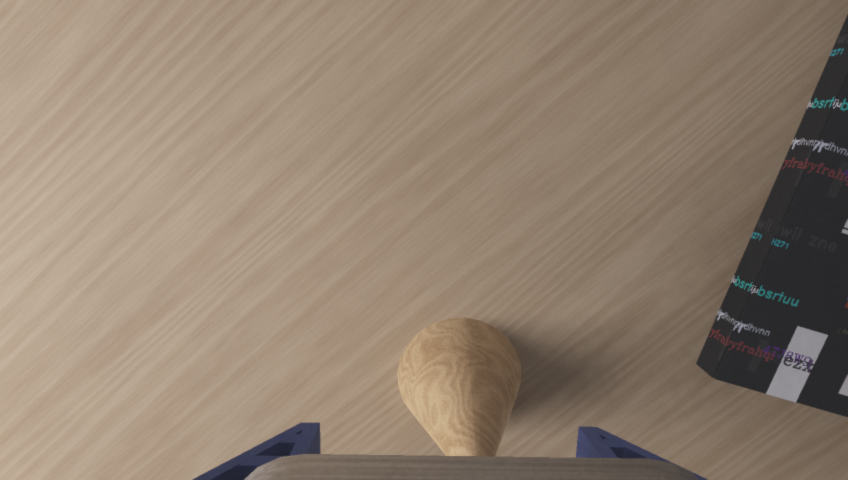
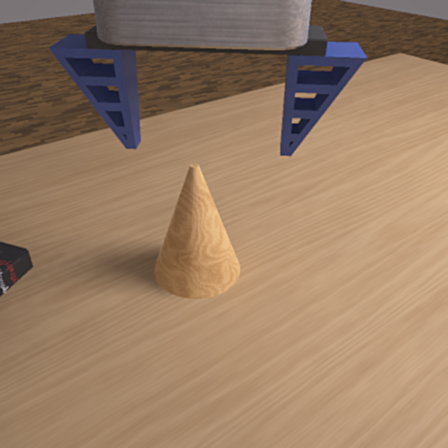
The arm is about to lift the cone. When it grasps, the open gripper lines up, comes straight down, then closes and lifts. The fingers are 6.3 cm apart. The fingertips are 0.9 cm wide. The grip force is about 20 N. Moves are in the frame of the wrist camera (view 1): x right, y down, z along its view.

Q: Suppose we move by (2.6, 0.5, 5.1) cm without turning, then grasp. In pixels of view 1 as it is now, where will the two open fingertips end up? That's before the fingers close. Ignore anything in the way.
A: (424, 399) and (610, 402)

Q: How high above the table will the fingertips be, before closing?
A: 4.7 cm

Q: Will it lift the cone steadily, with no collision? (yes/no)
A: no

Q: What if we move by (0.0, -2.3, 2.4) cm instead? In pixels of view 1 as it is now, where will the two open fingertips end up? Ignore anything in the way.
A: (336, 329) and (553, 333)

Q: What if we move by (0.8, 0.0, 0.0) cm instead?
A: (351, 439) and (608, 443)

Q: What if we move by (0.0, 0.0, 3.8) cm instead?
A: (343, 395) and (543, 398)

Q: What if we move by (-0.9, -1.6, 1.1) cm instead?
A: (292, 363) and (530, 367)
